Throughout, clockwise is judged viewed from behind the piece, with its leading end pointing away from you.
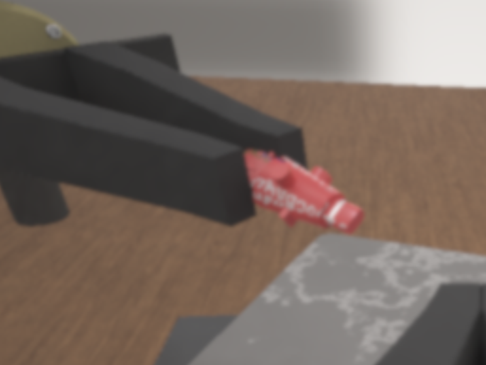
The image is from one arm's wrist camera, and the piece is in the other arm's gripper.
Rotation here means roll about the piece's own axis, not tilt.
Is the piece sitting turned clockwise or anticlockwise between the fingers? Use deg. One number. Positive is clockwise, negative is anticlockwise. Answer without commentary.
+31

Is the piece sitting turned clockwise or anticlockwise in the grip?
clockwise
